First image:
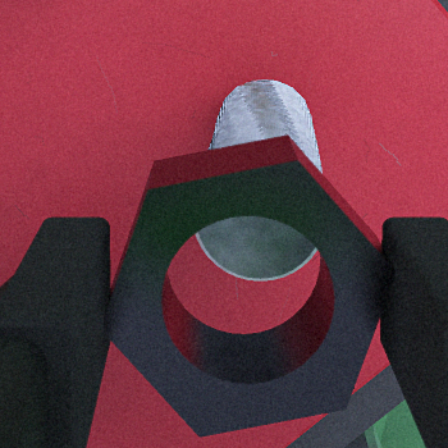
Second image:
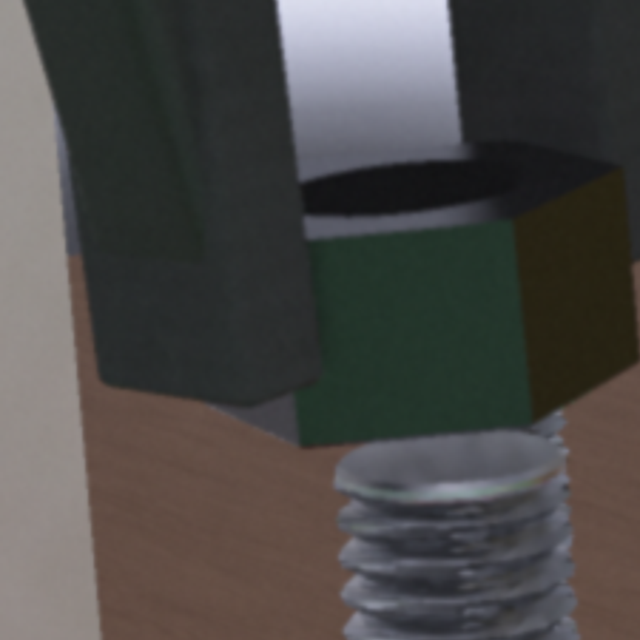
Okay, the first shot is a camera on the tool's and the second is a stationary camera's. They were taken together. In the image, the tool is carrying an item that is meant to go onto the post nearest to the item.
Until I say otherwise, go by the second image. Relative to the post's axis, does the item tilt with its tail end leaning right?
No

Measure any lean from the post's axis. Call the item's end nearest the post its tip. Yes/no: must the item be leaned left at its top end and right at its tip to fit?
no

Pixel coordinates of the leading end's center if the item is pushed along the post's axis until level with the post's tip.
(425, 444)

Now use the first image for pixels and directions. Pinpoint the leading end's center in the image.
(243, 259)

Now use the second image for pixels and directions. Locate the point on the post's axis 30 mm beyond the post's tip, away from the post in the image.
(422, 1)

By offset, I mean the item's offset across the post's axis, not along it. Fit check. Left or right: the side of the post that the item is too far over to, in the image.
Left

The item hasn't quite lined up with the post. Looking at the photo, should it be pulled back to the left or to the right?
It should be pulled back to the right.

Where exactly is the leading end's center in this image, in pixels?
(421, 385)

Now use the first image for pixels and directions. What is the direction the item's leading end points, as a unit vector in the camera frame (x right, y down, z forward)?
[0.00, -0.11, 0.99]

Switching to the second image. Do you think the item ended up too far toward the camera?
No

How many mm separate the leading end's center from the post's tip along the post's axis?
4 mm

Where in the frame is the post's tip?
(450, 456)

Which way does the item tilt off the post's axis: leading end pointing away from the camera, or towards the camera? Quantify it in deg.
3° away

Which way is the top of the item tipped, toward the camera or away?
toward

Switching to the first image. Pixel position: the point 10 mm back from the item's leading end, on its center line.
(246, 288)

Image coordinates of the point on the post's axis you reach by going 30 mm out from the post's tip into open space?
(253, 305)

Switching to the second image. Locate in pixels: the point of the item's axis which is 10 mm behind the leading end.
(405, 240)

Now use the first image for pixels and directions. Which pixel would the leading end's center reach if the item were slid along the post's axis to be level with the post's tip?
(244, 249)

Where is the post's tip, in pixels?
(259, 216)
